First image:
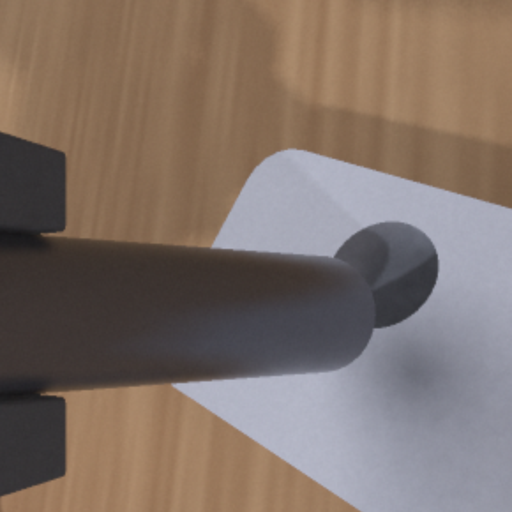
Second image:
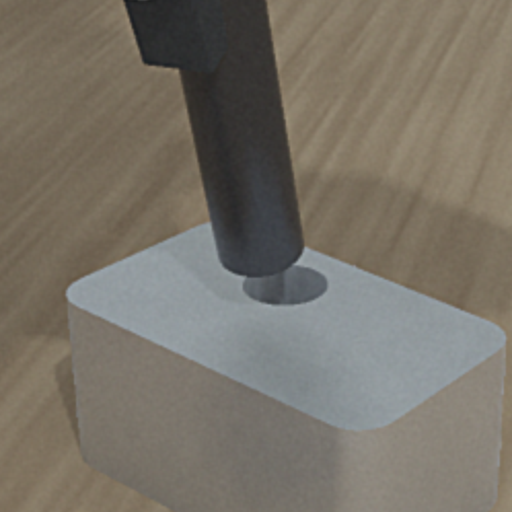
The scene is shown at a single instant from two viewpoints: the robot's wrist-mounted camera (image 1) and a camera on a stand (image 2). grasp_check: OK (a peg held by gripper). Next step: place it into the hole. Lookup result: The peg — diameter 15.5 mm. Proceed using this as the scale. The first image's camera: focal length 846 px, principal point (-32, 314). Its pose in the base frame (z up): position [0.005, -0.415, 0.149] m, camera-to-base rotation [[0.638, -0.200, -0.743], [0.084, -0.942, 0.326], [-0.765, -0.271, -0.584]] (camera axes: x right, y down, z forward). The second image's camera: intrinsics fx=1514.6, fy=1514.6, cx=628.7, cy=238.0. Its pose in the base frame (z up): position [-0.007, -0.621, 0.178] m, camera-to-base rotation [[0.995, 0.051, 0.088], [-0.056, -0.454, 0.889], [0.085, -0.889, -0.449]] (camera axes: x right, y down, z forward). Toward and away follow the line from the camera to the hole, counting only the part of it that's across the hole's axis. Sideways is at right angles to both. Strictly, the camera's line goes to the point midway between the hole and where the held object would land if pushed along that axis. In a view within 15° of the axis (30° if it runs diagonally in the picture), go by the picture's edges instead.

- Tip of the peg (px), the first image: (318, 314)
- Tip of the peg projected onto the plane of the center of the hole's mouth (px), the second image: (262, 307)
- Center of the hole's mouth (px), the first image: (379, 274)
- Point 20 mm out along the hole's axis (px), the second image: (283, 189)
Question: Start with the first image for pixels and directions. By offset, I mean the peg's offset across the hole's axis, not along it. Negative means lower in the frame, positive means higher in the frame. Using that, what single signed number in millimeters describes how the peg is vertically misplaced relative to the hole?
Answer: -9 mm
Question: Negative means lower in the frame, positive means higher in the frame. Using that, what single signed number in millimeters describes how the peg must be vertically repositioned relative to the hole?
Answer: +9 mm
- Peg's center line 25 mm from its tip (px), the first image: (197, 314)
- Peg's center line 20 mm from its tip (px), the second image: (245, 162)
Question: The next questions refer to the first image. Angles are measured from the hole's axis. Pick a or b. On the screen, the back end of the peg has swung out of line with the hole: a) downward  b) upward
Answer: a
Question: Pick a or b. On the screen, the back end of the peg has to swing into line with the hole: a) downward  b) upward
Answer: b
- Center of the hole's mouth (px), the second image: (285, 284)
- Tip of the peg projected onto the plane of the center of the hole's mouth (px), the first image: (364, 337)
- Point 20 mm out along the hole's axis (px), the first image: (304, 228)
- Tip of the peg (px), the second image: (261, 248)
